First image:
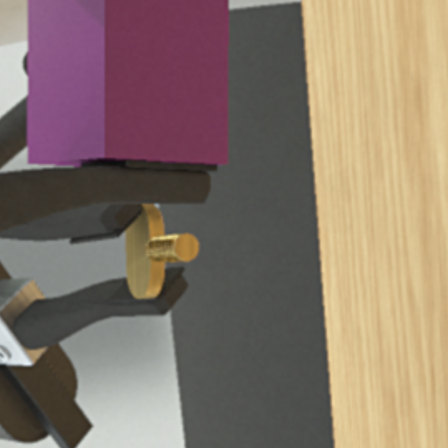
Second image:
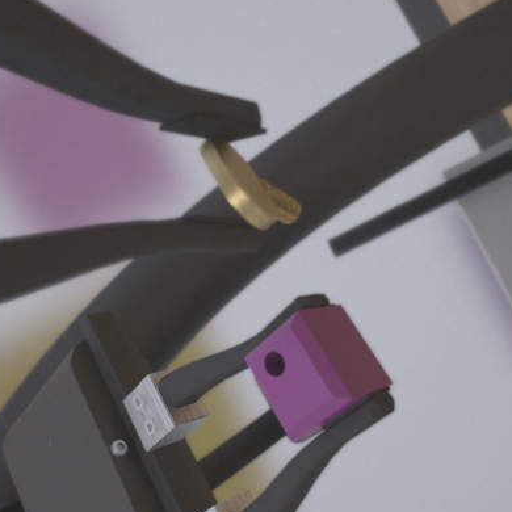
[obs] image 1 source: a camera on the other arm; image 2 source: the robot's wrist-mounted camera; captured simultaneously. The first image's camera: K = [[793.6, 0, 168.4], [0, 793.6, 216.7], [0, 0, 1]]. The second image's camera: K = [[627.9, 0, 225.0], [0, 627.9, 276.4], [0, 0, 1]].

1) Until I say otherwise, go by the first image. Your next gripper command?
Tilt the held thumb screw's back end 5° up in the image and 16° towards the camera, pivoting on its tip. Shift the held thumb screw 20 mm up in the image and 28 mm towards the camera. Then push it straight in.
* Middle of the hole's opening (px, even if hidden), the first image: [73, 121]
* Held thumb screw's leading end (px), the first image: [186, 247]
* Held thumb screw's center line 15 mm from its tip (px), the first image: [153, 249]
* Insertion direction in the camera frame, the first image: [0.64, 0.01, -0.77]
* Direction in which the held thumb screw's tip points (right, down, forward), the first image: [0.40, -0.07, -0.91]
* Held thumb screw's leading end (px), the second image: [289, 211]
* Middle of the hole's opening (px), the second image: [274, 364]
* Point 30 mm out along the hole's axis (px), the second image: [175, 388]
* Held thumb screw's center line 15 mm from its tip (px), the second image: [252, 189]
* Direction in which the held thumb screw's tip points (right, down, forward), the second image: [0.52, 0.17, 0.84]
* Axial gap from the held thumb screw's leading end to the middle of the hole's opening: 9 mm
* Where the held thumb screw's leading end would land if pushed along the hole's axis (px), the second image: [315, 212]
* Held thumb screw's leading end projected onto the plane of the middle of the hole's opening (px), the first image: [222, 249]
